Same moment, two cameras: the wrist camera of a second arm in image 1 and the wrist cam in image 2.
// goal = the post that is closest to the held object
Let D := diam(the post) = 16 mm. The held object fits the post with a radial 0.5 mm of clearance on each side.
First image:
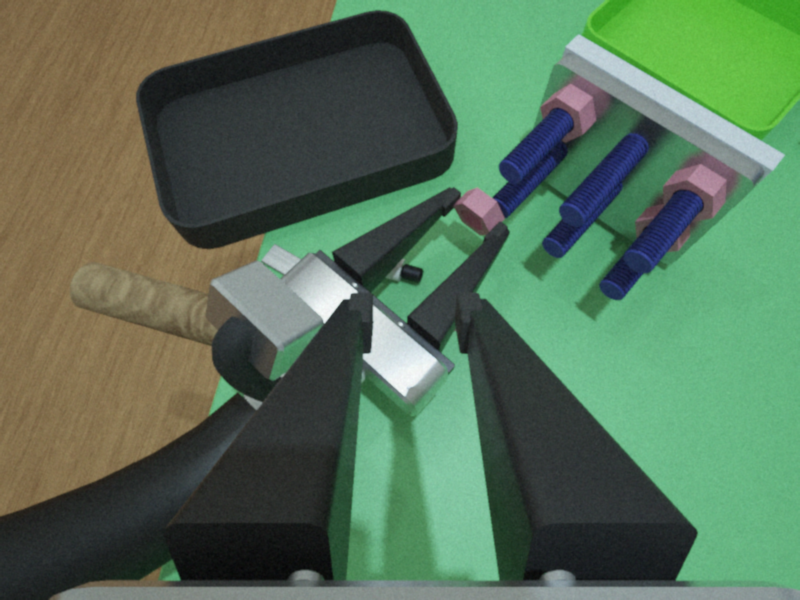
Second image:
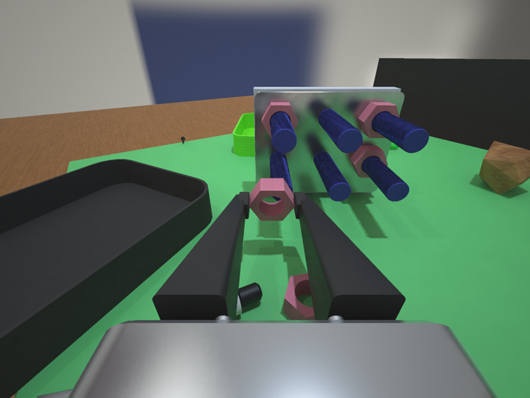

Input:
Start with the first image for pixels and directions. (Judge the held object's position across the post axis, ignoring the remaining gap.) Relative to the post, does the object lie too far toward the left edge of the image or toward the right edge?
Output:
It lies too far toward the left edge.
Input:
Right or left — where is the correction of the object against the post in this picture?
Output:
Right
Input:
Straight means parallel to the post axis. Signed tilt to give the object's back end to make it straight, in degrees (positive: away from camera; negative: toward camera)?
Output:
-6.9°
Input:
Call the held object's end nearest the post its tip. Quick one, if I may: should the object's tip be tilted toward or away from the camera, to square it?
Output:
Away
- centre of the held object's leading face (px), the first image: (485, 204)
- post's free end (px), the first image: (498, 209)
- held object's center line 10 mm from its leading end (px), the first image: (475, 215)
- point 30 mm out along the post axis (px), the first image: (466, 241)
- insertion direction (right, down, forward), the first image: [0.67, -0.69, 0.27]
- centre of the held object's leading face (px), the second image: (271, 193)
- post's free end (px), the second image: (282, 192)
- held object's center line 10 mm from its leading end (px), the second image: (271, 202)
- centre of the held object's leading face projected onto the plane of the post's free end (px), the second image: (271, 191)
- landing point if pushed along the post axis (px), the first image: (488, 201)
